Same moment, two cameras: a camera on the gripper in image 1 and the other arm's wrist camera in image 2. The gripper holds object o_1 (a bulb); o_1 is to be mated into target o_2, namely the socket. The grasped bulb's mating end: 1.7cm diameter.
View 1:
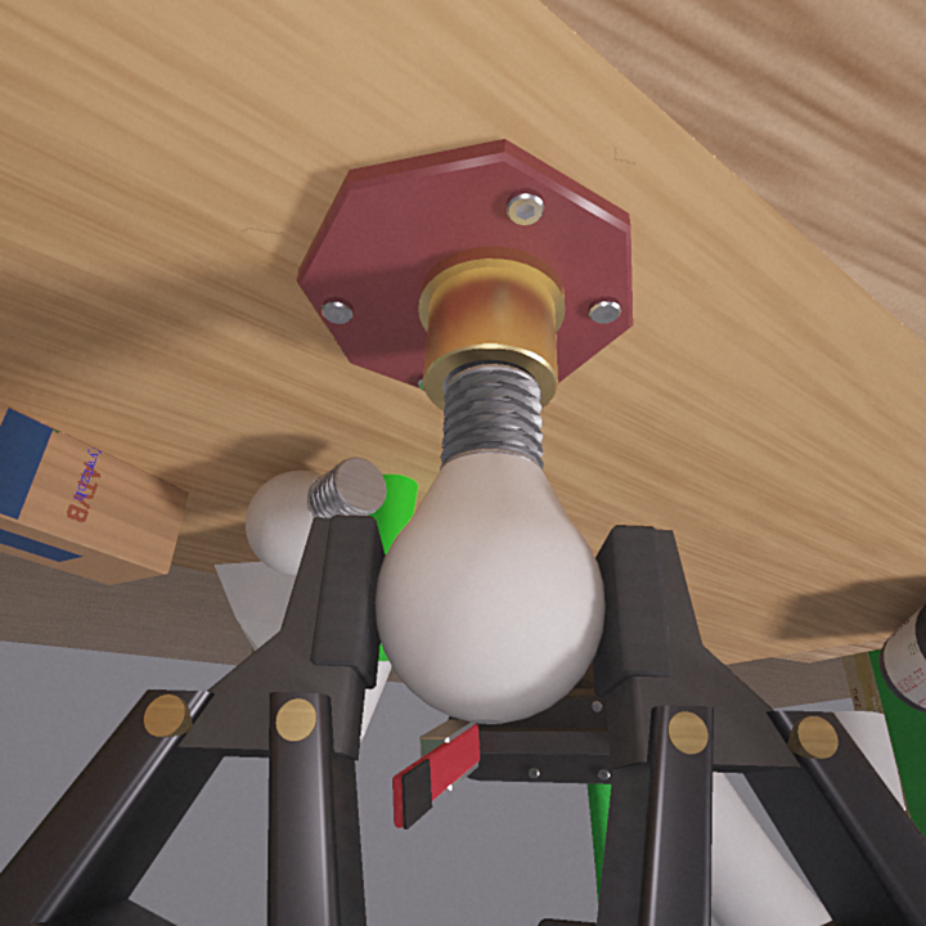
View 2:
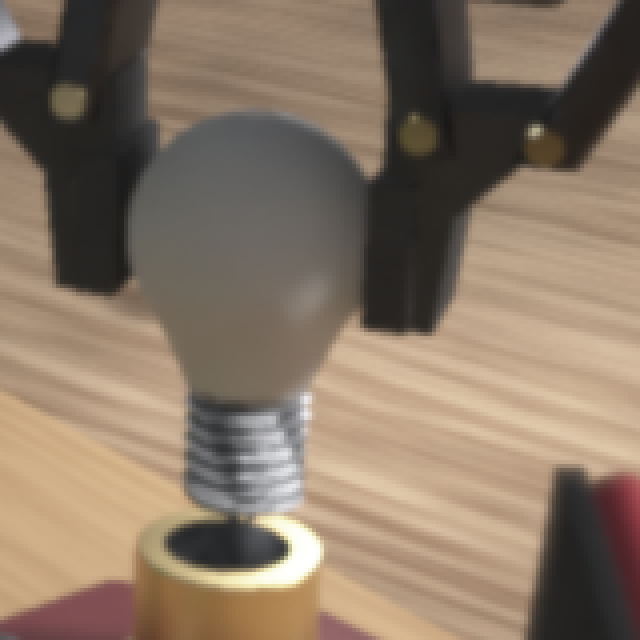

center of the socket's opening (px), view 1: (490, 388)
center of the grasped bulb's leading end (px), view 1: (492, 391)
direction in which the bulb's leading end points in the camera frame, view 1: [0.03, -0.88, 0.47]
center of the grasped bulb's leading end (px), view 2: (242, 495)
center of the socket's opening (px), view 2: (228, 545)
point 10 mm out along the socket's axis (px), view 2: (231, 476)
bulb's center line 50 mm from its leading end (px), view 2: (257, 140)
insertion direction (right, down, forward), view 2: [0.00, 0.96, 0.27]
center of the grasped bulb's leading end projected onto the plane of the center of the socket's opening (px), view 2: (241, 527)
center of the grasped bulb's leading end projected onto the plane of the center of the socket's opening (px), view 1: (493, 368)

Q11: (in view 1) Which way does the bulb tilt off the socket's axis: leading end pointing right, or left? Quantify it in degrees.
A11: 0.0°

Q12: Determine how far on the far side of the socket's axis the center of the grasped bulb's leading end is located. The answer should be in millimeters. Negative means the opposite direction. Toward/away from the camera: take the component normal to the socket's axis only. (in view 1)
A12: -6.1

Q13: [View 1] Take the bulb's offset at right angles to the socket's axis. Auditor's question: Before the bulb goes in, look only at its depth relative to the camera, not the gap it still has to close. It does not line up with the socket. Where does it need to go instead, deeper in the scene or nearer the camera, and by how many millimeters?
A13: Deeper in the scene, 6.1 mm
